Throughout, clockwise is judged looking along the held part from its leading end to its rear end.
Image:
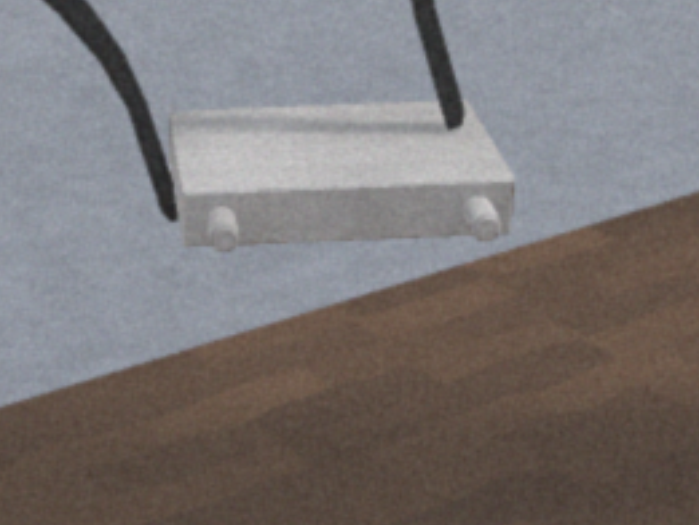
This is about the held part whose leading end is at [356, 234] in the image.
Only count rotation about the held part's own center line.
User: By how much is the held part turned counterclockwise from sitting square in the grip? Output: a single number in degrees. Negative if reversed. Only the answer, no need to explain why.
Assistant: -17
